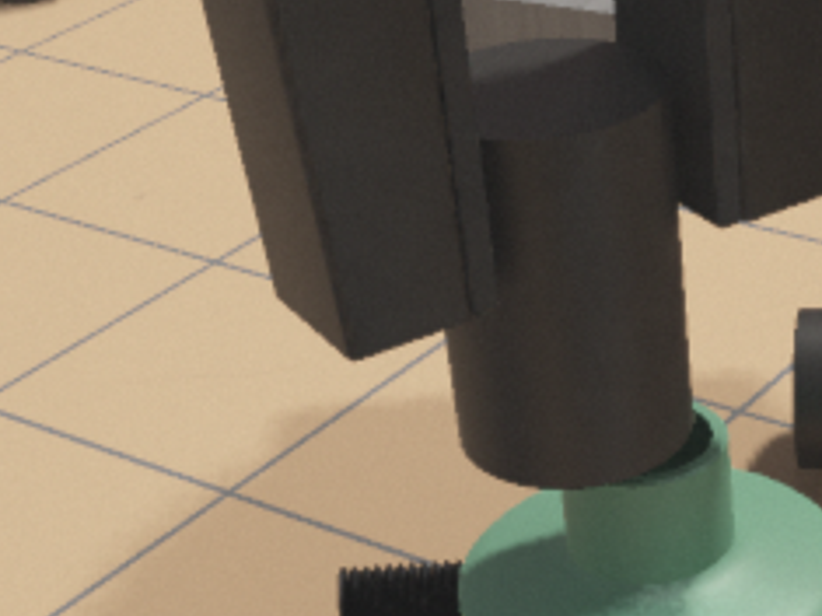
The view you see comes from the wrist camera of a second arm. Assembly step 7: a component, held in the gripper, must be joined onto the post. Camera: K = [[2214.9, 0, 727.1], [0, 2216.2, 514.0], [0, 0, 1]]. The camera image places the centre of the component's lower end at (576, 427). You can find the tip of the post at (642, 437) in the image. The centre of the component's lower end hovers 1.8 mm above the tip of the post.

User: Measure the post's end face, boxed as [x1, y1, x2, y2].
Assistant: [556, 392, 727, 484]
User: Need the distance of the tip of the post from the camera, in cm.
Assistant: 18.5 cm
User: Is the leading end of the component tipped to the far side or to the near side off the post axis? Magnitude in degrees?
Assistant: 0.0 degrees
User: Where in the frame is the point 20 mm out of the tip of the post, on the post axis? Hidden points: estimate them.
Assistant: (623, 220)
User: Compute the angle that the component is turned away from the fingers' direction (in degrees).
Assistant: 0.0 degrees
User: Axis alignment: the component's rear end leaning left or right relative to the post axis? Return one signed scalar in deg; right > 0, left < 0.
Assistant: 0.0
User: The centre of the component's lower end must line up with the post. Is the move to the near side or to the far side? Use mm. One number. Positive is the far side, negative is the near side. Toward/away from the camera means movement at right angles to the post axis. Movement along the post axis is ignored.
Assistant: 0.5
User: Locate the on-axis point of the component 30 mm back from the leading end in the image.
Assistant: (540, 88)
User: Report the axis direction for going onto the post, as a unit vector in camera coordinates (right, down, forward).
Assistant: [0.05, 0.83, 0.56]
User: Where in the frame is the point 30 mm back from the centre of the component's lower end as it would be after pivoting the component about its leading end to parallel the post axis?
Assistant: (540, 88)
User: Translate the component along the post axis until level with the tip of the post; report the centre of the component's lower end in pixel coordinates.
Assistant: (578, 446)
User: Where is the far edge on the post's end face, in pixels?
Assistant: (636, 393)
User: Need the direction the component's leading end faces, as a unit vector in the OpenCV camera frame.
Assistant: [0.05, 0.83, 0.56]
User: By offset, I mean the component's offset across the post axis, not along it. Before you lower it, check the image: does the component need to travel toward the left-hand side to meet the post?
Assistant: No
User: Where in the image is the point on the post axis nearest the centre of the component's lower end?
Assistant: (640, 418)
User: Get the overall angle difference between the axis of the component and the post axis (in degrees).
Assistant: 0.0 degrees
